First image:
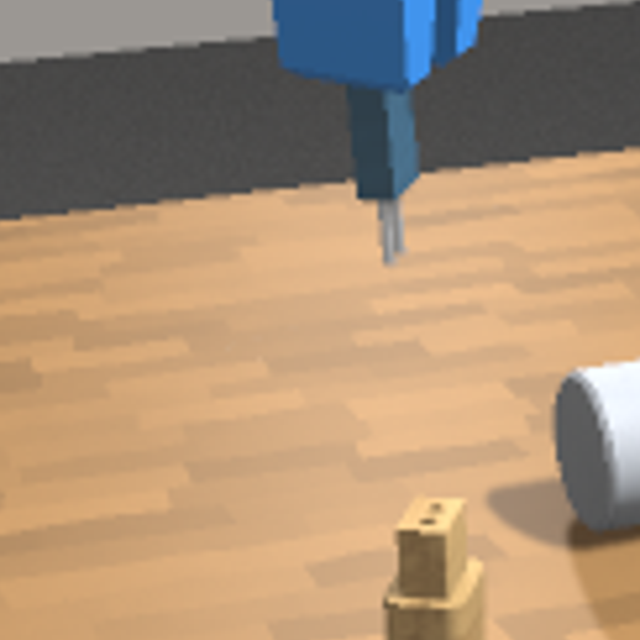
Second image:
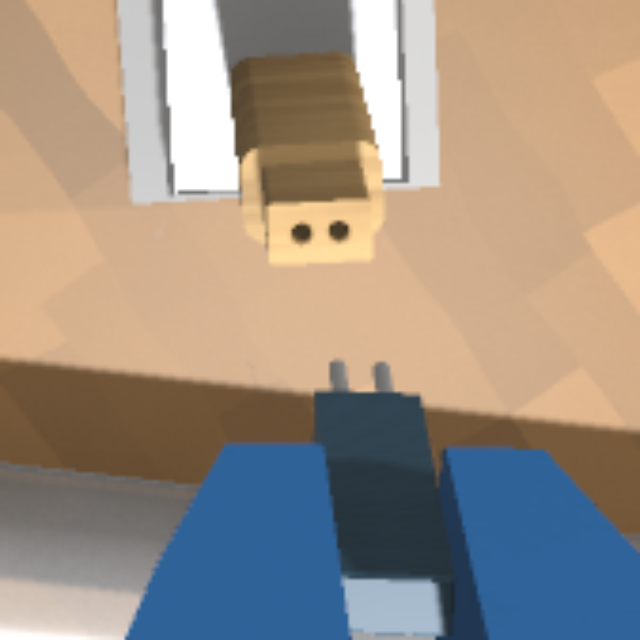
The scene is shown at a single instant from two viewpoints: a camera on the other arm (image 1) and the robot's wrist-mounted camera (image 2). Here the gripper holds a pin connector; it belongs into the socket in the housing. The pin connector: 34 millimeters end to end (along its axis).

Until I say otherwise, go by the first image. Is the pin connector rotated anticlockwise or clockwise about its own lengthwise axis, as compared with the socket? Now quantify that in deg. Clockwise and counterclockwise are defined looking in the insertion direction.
5 deg clockwise
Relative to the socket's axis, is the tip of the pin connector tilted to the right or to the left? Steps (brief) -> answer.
Tip at [394, 258]
10 mm back along its center line: [386, 173]
If it were straight, that would be at [389, 172]
The difference has a component of 3.0 px to the left
At about 8.94 px/mm, that's 3.0 / 8.94 = 0.3 mm
Its tail end leans asin(0.3 / 10) = 2° that way, so its tip points to the right
Answer: Right
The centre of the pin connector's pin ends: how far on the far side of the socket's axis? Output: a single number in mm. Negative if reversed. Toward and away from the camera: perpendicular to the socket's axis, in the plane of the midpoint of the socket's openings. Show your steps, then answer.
The first image: tip at [394, 258], socket at [430, 514]
The second image: tip at [359, 368], socket at [320, 232]
Let g be the gap along the axis, d the offset away from the first image's camera, and s the offset to the right in the first image
s ≈ -2.7 mm
In the first image it looks 29.3 mm out along the axis: 0.91 g + 0.41 d = 29.3
In the second image it looks 1.1 mm across the axis (right is positive): 0.99 d + 0.15 s = 1.1
Solving: g = 31.5 mm, d = 1.5 mm
Answer: 1.5
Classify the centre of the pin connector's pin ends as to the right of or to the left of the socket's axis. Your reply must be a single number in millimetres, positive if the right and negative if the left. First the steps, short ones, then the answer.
Tip at [394, 258], socket at [430, 514]
Gap along the axis ≈ 31.5 mm
Pushed straight in, it lands at [408, 510]
Its miss has a component of 22.3 px to the left
Scale that way ≈ 8.29 px/mm
Offset = 22.3 / 8.29 = 2.7 mm
Answer: -2.7
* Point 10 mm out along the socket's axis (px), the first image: [427, 437]
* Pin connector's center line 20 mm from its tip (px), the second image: [377, 498]
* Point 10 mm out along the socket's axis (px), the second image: [329, 281]
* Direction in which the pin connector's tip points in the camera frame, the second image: [0.07, -0.25, 0.96]
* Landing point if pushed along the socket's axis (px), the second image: [326, 202]
